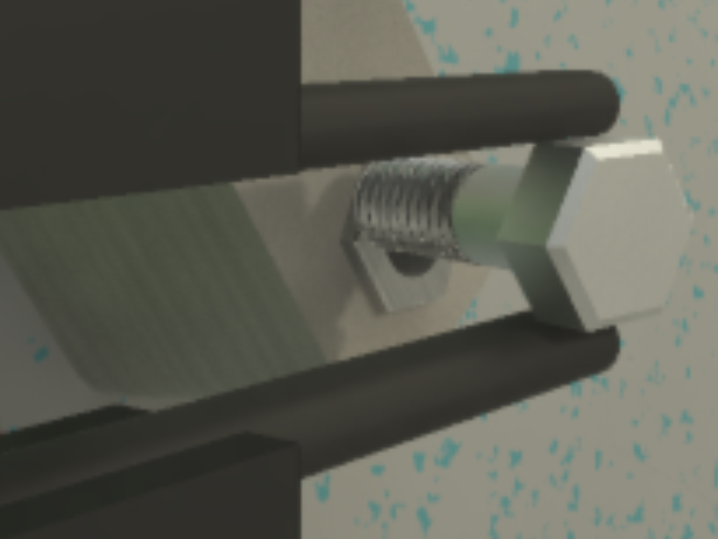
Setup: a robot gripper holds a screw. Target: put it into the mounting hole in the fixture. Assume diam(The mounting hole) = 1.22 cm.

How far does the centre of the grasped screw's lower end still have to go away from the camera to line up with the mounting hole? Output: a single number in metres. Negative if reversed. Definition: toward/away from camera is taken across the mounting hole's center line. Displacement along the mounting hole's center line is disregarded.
0.008
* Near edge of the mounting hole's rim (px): x=382, y=231
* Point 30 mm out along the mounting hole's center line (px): x=615, y=222
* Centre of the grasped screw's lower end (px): x=392, y=200
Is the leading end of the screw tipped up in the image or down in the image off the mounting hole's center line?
Up
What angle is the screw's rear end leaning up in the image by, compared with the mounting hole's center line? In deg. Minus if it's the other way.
-6.5
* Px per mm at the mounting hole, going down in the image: 7.9
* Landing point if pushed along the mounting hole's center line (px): x=370, y=201
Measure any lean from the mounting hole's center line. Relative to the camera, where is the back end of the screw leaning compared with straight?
Toward the camera
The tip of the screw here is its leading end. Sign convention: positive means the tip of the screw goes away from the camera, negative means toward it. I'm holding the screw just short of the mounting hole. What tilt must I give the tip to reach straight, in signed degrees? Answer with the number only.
-14.5
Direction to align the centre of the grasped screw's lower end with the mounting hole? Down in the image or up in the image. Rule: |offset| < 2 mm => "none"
Down
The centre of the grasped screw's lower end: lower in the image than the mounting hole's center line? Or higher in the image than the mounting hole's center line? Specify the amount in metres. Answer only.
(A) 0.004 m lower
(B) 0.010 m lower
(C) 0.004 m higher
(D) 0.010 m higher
C
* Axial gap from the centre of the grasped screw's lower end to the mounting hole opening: 0.003 m
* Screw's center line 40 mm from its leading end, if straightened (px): x=680, y=187
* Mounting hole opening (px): x=413, y=229
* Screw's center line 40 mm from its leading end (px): x=623, y=232
